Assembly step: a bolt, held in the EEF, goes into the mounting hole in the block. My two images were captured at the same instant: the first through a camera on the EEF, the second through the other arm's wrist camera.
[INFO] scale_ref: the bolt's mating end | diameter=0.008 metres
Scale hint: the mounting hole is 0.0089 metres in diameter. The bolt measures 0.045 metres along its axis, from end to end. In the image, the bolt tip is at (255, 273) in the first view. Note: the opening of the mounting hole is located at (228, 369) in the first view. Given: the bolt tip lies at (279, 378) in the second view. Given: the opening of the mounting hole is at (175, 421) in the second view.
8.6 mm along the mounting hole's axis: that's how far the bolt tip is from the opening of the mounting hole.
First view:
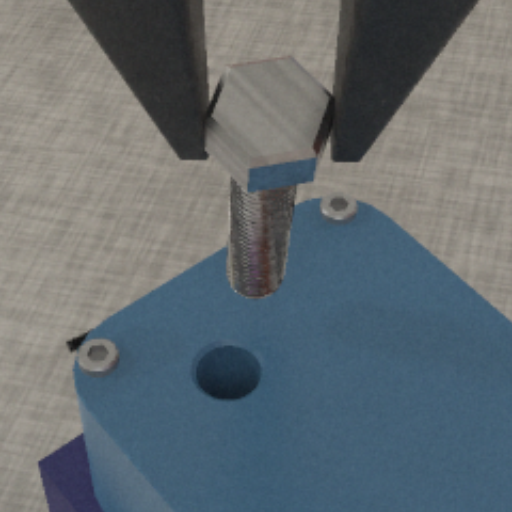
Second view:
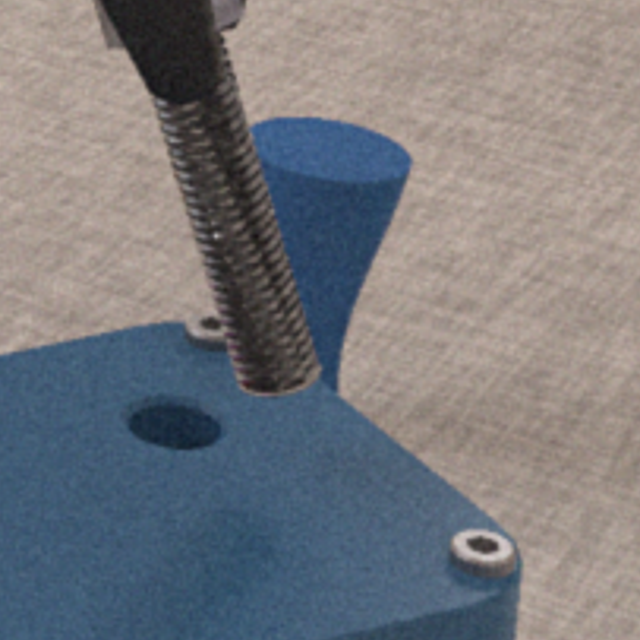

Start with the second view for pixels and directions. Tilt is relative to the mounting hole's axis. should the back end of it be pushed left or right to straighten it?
right
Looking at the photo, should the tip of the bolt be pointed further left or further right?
It should be pointed further left.
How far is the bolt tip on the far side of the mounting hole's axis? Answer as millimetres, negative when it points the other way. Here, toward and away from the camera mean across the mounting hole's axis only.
-4.4
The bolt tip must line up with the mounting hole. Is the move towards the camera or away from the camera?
Away
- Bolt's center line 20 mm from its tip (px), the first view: (261, 209)
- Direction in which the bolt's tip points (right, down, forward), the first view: [-0.07, 0.44, 0.89]
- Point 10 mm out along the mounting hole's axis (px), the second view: (178, 332)
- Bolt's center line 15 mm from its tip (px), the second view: (238, 240)
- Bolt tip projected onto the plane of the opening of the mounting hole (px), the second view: (275, 456)
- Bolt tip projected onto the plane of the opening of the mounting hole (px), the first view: (255, 311)
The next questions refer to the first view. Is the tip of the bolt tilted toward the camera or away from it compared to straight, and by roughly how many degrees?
Away from the camera, 17°
